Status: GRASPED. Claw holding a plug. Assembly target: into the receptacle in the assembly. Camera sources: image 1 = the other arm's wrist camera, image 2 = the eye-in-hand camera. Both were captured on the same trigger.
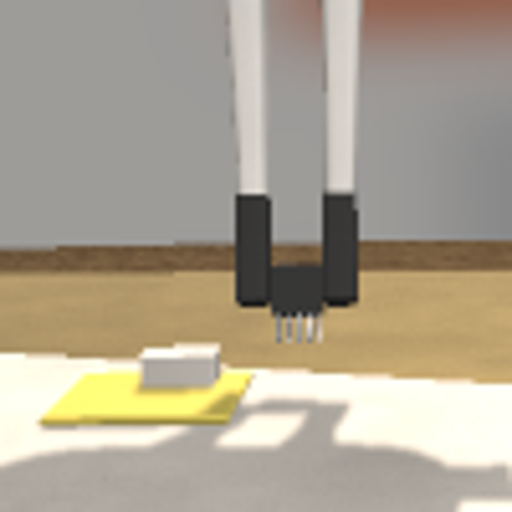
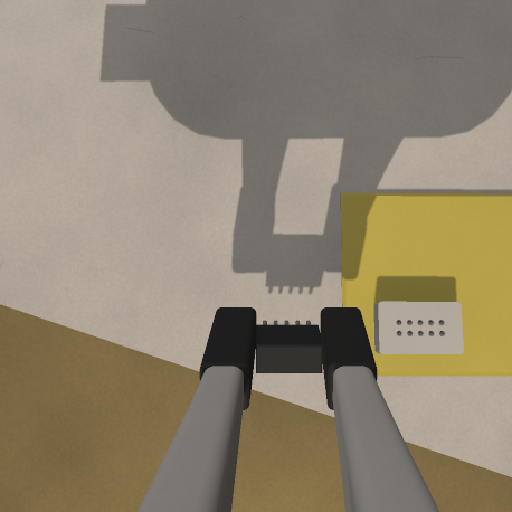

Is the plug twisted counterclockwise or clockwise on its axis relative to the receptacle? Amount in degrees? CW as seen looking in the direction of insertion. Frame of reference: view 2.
0°
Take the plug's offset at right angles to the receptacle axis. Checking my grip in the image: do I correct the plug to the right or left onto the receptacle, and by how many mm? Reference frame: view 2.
Right, 31.9 mm
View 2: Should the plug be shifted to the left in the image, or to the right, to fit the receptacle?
It should be shifted to the right.
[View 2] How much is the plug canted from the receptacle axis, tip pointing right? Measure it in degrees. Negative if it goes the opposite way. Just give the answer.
-1
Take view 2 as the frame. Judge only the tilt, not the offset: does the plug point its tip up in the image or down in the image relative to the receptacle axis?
Up
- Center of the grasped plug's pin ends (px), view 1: (299, 341)
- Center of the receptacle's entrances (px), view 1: (180, 351)
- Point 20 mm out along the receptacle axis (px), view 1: (175, 277)
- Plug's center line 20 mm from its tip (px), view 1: (297, 266)
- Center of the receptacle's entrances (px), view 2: (420, 327)
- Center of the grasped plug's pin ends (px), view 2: (286, 327)
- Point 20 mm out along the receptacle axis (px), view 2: (440, 327)
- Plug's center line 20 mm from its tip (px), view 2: (289, 359)
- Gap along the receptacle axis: 2.1 mm
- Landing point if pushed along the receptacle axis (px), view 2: (286, 327)
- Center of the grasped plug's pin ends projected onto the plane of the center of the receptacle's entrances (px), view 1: (299, 349)
